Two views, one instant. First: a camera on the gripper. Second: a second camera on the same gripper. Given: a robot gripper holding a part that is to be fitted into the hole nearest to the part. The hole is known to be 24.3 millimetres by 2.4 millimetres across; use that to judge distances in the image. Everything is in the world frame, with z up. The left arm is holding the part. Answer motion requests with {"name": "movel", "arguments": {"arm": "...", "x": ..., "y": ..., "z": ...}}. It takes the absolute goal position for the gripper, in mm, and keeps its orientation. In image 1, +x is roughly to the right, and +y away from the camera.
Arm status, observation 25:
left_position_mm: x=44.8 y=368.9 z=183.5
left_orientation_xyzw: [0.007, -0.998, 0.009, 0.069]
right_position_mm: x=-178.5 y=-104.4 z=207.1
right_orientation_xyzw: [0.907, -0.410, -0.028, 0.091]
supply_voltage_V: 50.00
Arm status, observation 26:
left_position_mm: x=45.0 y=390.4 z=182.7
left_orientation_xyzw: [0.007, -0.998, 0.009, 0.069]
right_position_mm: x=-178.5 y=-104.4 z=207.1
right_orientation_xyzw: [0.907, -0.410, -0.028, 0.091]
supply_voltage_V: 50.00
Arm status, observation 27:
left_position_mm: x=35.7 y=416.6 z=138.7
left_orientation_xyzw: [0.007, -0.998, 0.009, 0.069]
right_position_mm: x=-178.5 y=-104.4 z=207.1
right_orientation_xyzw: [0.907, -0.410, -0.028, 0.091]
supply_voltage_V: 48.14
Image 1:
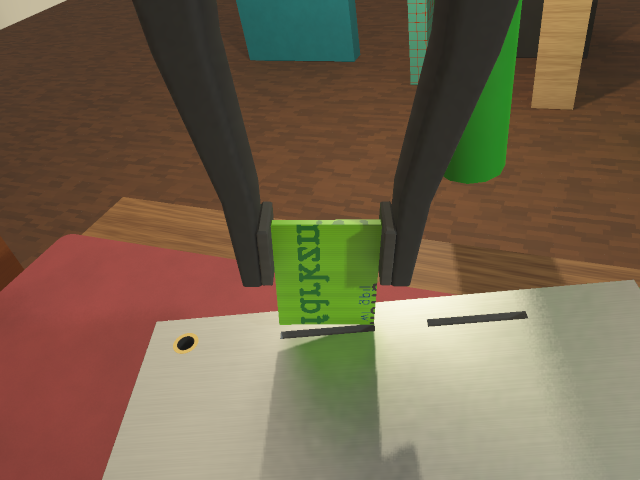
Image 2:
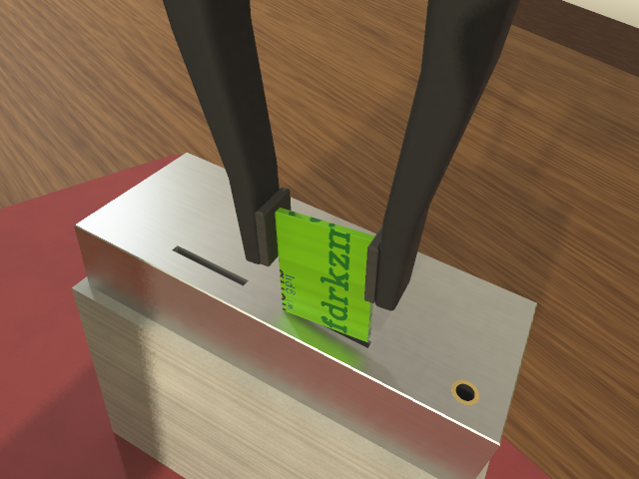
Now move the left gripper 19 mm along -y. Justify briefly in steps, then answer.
Now at x=35.7 y=416.6 z=138.7
Move by x=0.0 y=-19.0 z=0.0
x: 35.7 + 0.0 = 35.7
y: 416.6 - 19.0 = 397.6
z: 138.7 + 0.0 = 138.7
So: {"name": "movel", "arguments": {"arm": "left", "x": 35.7, "y": 397.6, "z": 138.7}}
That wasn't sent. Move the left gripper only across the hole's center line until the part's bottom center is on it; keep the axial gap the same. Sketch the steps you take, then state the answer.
Now at x=35.7 y=416.6 z=138.7
Move by x=-0.1 y=-1.6 z=0.0
x: 35.7 - 0.1 = 35.6
y: 416.6 - 1.6 = 415.0
z: 138.7 + 0.0 = 138.7
So: {"name": "movel", "arguments": {"arm": "left", "x": 35.6, "y": 415.0, "z": 138.7}}
